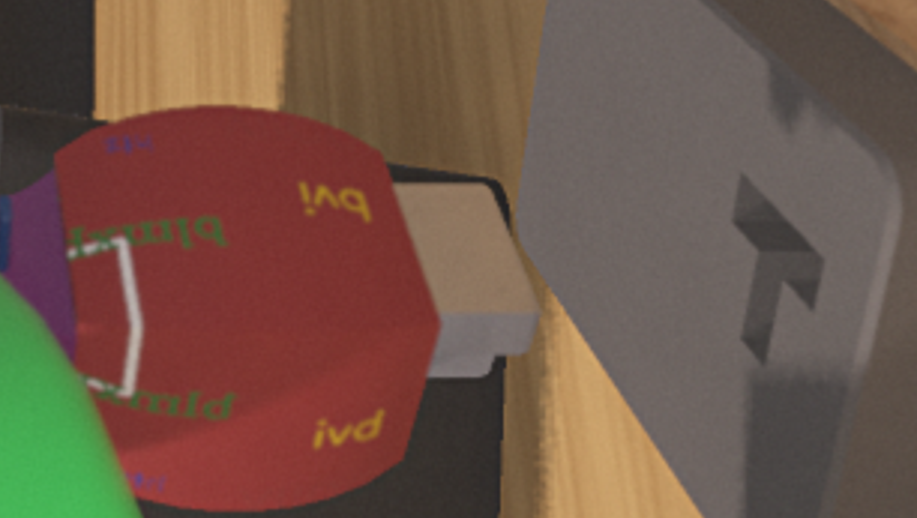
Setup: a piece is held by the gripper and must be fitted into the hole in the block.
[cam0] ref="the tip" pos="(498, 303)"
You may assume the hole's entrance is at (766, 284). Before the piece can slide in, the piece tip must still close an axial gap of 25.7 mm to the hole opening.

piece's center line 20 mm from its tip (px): (264, 303)
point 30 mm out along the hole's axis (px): (427, 284)
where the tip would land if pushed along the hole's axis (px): (798, 303)
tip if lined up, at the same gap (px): (476, 284)
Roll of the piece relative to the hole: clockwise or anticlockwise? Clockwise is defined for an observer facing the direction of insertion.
clockwise
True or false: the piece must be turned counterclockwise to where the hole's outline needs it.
True
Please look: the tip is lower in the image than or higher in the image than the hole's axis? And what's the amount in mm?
1.6 mm lower
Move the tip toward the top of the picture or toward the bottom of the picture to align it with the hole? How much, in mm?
1.6 mm up
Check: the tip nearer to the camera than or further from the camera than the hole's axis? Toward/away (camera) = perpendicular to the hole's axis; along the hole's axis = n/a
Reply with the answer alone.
nearer
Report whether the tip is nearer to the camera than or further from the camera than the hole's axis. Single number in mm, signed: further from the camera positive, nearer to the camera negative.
-5.0
